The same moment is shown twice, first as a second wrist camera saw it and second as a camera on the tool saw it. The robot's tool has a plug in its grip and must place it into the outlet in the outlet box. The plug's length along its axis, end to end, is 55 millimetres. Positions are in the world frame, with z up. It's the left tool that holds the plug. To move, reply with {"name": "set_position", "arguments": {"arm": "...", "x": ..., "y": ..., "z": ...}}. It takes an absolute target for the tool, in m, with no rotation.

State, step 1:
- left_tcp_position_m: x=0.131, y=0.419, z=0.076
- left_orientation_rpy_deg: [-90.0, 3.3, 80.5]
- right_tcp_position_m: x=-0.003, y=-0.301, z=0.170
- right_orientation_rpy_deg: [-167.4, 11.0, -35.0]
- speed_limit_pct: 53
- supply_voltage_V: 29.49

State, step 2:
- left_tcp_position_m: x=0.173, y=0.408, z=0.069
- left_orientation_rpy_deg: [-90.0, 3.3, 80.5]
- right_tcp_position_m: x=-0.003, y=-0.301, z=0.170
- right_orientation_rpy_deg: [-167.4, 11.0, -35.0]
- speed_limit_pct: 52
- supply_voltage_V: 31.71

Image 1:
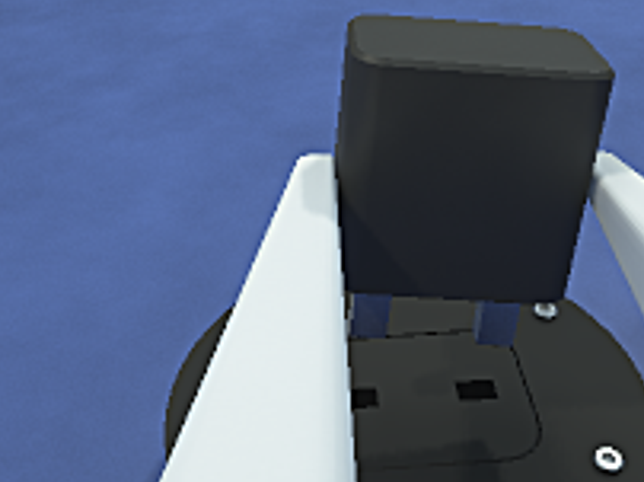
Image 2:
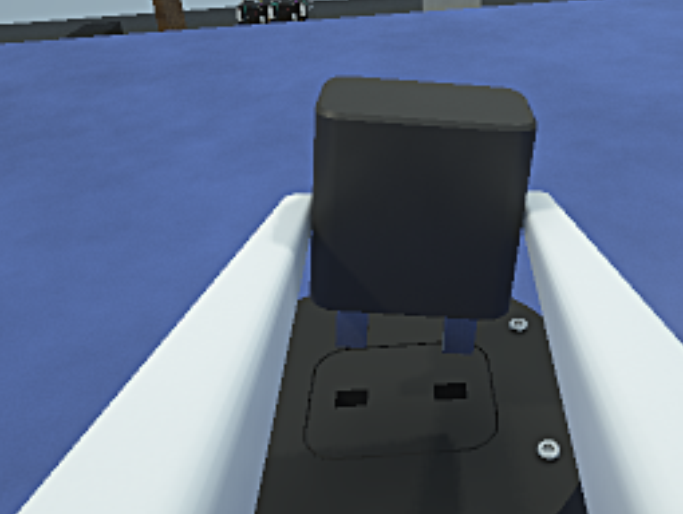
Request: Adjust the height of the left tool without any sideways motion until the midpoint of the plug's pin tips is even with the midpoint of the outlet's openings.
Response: {"name": "set_position", "arguments": {"arm": "left", "x": 0.173, "y": 0.408, "z": 0.052}}

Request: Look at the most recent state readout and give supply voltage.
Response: 31.71 V
